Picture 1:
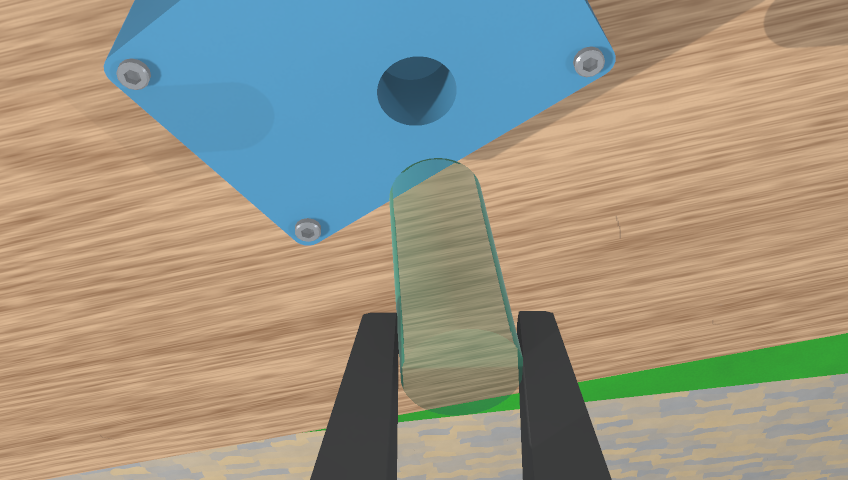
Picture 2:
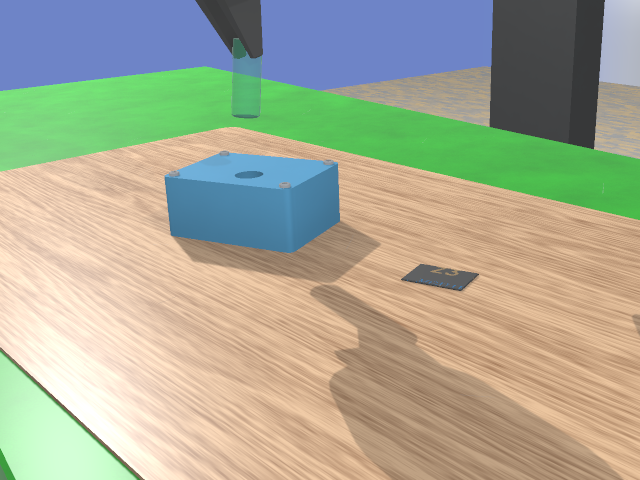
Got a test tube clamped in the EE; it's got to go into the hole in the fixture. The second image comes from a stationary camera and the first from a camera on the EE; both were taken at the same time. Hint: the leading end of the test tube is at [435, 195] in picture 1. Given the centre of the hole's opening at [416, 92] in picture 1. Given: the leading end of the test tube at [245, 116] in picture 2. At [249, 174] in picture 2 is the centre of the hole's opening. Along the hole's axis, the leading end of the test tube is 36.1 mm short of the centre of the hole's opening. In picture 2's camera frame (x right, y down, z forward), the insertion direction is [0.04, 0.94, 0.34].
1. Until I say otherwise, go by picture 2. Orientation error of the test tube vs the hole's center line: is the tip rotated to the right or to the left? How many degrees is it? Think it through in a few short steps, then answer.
Tip at [245, 116]
30 mm back along its center line: [247, 65]
If it were straight, that would be at [242, 65]
The difference has a component of 5.0 px to the right
At about 1.72 px/mm, that's 5.0 / 1.72 = 2.9 mm
Its back end leans asin(2.9 / 30) = 6° that way, so its tip points to the left
=> 6° left
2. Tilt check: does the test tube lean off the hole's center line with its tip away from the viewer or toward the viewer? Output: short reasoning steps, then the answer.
If it were straight, the test tube would be seen about 79° from end-on
It's seen about 81° from end-on
Its back end leans 81 - 79 = 2° away from the viewer, so its tip points toward the viewer
=> toward
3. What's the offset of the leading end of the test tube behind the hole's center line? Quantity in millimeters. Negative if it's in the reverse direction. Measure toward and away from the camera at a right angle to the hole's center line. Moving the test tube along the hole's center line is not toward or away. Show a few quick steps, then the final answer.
Picture 2: tip at [245, 116], hole at [249, 174]
Picture 1: tip at [435, 195], hole at [416, 92]
Let g be the gap along the axis, d the offset away from picture 2's camera, and s the offset to the right in picture 2
s ≈ 0.6 mm
In picture 2 it looks 34.6 mm out along the axis: 0.97 g + 0.26 d = 34.6
In picture 1 it looks 1.1 mm across the axis (right is positive): -0.89 d + 0.47 s = 1.1
Solving: g = 35.9 mm, d = -0.9 mm
=> -0.9
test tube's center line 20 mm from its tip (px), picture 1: [445, 262]
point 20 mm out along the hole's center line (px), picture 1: [423, 145]
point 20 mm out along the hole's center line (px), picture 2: [246, 142]
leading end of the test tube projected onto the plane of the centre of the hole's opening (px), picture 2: [250, 175]
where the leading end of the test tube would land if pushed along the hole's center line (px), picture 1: [421, 91]
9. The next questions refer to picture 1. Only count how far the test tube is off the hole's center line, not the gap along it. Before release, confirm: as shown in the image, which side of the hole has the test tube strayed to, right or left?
Right
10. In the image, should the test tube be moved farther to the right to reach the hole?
No
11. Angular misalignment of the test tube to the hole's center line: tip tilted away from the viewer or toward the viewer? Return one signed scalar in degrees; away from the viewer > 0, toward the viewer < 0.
6
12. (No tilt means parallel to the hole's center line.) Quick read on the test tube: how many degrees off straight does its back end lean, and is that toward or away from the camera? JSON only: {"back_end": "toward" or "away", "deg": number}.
{"back_end": "toward", "deg": 6}
